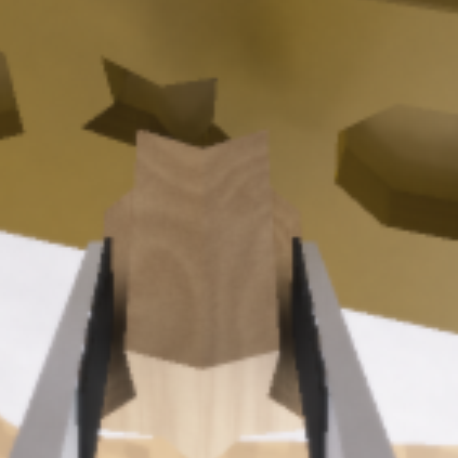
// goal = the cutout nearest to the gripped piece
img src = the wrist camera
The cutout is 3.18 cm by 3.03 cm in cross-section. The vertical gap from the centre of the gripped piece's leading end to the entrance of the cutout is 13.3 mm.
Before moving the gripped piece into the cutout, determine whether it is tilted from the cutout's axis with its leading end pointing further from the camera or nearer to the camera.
further
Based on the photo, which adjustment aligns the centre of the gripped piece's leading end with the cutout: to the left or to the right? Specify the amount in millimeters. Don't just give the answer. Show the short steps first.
Leading end at (202, 189), cutout at (164, 124)
Gap along the axis ≈ 13.3 mm
Pushed straight in, it lands at (226, 129)
Its miss has a component of 58.9 px to the right
Scale that way ≈ 5.99 px/mm
Offset = 58.9 / 5.99 = 9.8 mm
Final answer: left, 9.8 mm
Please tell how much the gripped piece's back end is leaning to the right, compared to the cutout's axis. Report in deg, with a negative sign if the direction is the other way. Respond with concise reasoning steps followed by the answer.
Leading end at (202, 189)
30 mm back along its center line: (202, 347)
If it were straight, that would be at (140, 347)
The difference has a component of 56.4 px to the right
At about 7.1 px/mm, that's 56.4 / 7.1 = 7.9 mm
Its back end leans asin(7.9 / 30) = 15° that way, so its leading end points to the left
Final answer: 15
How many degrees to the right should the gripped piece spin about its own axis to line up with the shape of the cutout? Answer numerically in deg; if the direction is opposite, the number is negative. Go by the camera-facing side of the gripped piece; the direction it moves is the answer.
-2
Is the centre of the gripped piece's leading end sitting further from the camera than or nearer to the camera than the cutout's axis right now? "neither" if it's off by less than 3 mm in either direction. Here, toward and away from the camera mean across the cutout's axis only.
nearer
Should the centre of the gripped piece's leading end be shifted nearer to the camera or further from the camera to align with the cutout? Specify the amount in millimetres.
further, 5.0 mm
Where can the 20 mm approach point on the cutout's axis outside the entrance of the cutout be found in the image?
(124, 214)
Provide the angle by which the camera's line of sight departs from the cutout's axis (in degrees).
51°
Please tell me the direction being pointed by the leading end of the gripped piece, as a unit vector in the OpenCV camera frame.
[0.00, -0.71, 0.71]
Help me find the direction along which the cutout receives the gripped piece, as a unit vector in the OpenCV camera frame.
[0.29, -0.72, 0.63]
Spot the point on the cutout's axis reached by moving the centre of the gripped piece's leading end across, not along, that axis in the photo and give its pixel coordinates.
(138, 182)
